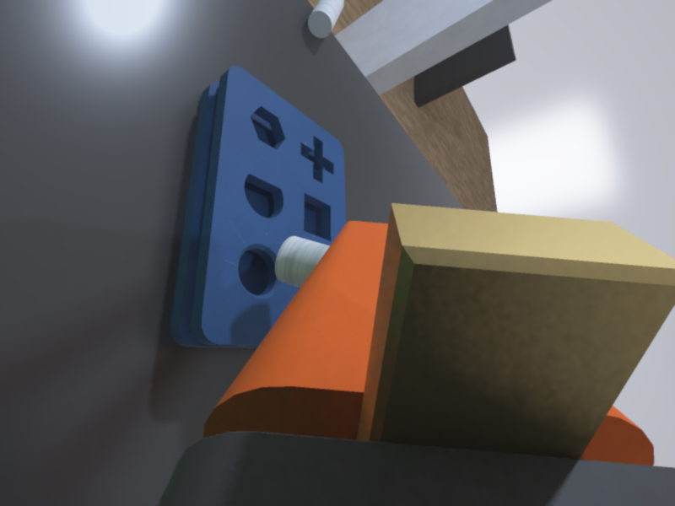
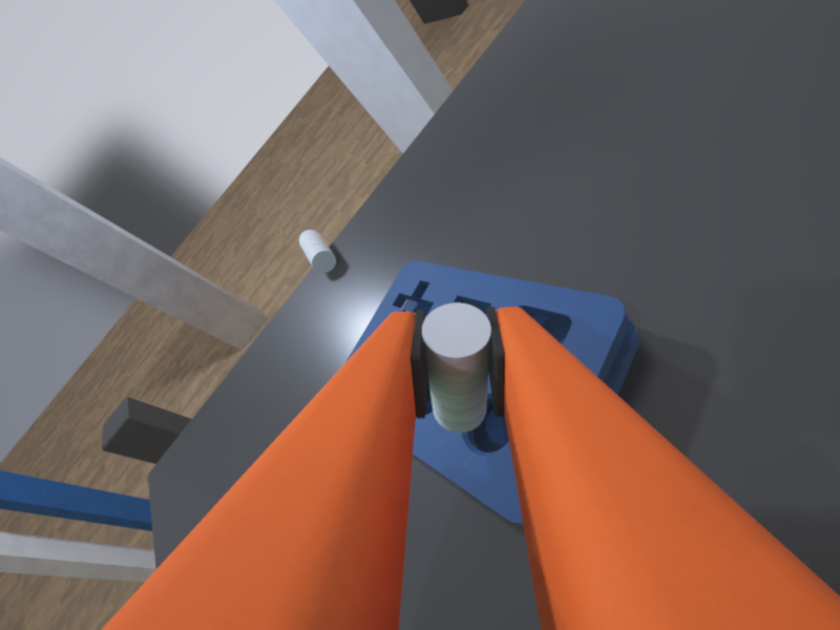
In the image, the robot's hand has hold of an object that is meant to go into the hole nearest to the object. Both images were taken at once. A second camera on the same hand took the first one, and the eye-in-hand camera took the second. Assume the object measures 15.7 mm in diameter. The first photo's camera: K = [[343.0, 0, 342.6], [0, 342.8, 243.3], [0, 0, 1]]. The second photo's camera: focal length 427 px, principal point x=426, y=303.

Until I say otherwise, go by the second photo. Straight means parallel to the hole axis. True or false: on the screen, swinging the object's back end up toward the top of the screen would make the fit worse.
True

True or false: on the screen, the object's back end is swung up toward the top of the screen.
True

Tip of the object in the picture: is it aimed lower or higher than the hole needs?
lower

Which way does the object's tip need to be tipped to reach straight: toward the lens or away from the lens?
Toward the lens, by 21°.

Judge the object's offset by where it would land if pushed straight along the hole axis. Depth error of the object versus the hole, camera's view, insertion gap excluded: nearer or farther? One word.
farther

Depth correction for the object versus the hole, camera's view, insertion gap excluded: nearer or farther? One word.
nearer

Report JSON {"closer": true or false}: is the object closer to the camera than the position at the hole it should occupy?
{"closer": false}
